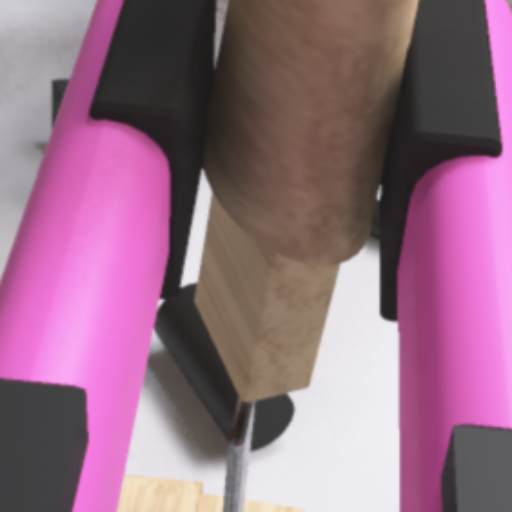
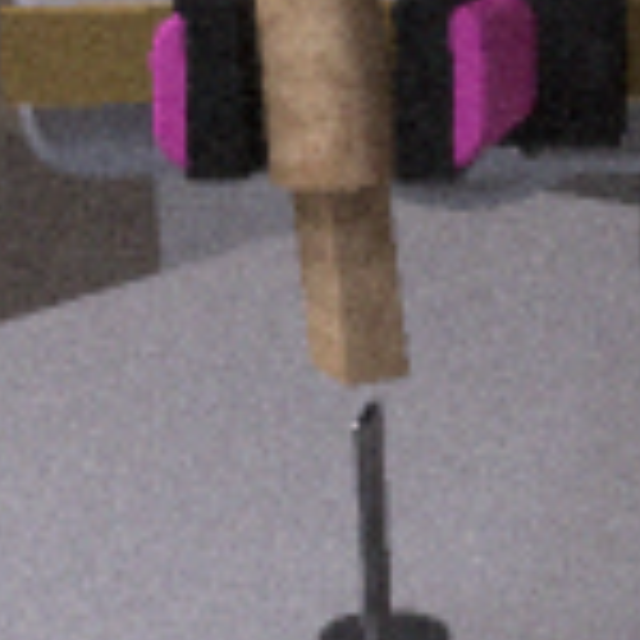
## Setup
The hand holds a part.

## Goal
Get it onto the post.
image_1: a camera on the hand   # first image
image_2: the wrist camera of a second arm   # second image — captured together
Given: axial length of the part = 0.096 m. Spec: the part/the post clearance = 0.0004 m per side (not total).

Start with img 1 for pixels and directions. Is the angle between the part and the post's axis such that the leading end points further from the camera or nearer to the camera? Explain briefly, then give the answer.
Leading end at (250, 343)
30 mm back along its center line: (292, 135)
If it were straight, that would be at (271, 119)
The difference has a component of 13.0 px nearer to the camera
At about 5.52 px/mm, that's 13.0 / 5.52 = 2.4 mm
Its top leans asin(2.4 / 30) = 5° that way, so its leading end points further from the camera
Answer: Further

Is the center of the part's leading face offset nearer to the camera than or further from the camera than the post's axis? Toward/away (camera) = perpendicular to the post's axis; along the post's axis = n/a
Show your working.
Img 1: leading end at (250, 343), post at (242, 411)
Img 2: leading end at (359, 371), post at (367, 410)
Let g be the gap along the axis, d the offset away from img 1's camera, and s the offset to the right in img 1
s ≈ 0.1 mm
In img 1 it looks 7.5 mm out along the axis: 0.69 g + 0.72 d = 7.5
In img 2 it looks 4.8 mm out along the axis: 0.95 g - 0.31 d + 0.05 s = 4.8
Solving: g = 6.4 mm, d = 4.3 mm
Answer: Further

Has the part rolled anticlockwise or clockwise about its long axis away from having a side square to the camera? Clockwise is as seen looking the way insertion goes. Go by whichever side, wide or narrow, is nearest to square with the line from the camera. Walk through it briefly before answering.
Across its leading end, its midline runs from (216, 350) to (283, 335)
Square to the camera, that would run from (214, 335) to (285, 350)
So it's rolled about 31° anticlockwise
Answer: Anticlockwise

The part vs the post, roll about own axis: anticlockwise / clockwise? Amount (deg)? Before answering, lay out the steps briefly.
Across its leading end, its midline runs from (216, 350) to (283, 335)
Matched to the post, that would run from (214, 335) to (285, 351)
So it's rolled about 32° anticlockwise
Answer: 32° anticlockwise

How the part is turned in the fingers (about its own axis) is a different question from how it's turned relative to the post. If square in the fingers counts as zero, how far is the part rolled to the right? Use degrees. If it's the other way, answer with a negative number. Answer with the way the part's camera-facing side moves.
27
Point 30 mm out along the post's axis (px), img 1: (263, 195)
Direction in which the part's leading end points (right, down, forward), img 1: [-0.15, 0.80, 0.57]
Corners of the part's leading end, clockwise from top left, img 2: (310, 365), (371, 355), (410, 377), (346, 388)
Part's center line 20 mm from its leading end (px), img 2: (341, 211)
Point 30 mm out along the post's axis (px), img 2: (355, 177)
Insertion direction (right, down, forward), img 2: [0.07, 0.96, 0.27]
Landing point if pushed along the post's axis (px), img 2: (361, 420)
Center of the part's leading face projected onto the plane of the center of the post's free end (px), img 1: (246, 384)

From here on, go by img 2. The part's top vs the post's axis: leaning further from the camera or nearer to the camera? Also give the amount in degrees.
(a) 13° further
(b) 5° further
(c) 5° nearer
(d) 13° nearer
b
